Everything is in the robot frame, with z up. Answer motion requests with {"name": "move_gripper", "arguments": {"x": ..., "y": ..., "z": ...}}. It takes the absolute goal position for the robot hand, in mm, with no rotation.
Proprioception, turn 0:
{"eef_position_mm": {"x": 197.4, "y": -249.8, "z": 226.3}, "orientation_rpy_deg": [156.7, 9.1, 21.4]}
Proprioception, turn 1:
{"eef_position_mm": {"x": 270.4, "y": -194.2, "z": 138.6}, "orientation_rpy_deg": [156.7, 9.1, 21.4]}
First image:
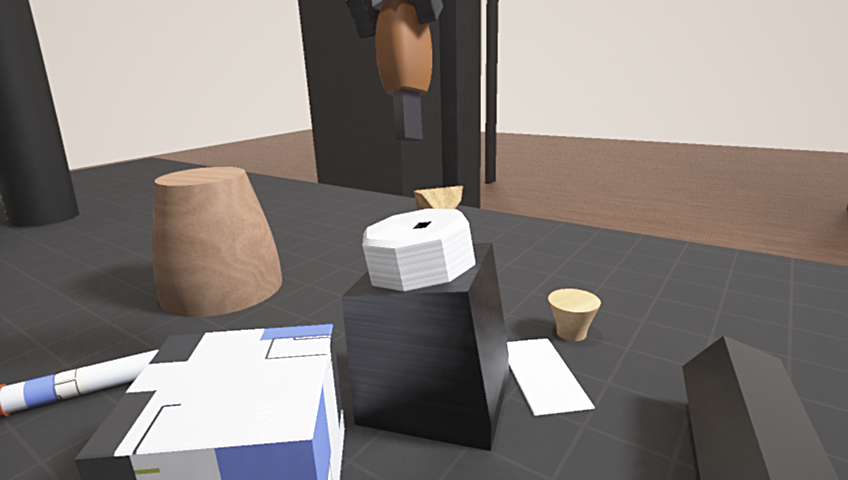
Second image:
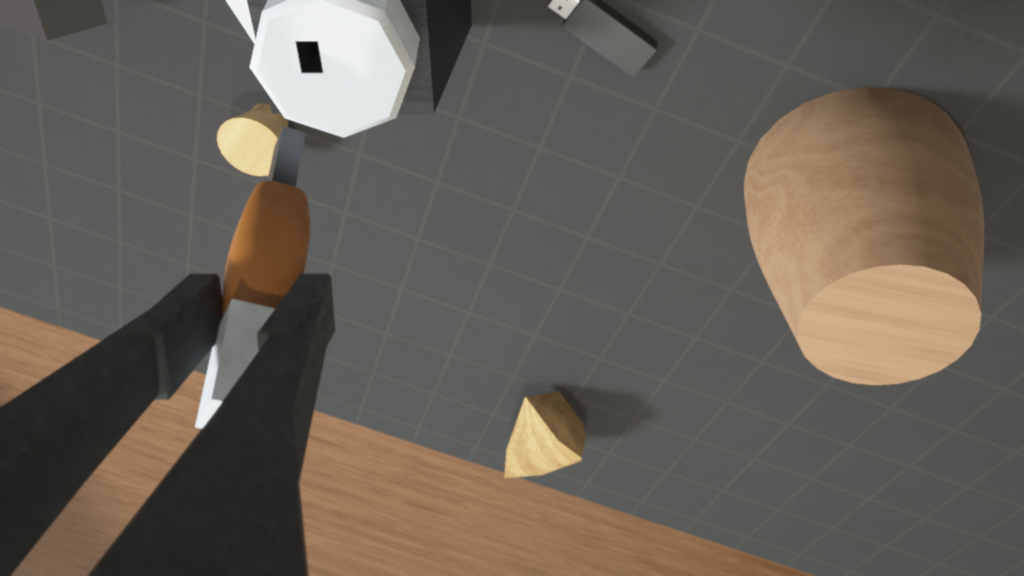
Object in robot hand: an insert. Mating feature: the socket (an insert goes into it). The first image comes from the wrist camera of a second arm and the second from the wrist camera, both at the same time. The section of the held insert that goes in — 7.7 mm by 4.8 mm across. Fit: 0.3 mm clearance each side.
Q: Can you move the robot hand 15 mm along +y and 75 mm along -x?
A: {"name": "move_gripper", "arguments": {"x": 195.4, "y": -179.2, "z": 138.6}}
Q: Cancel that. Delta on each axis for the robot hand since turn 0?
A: {"x": 73.0, "y": 55.6, "z": -87.7}
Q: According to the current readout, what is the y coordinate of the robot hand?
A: -194.2
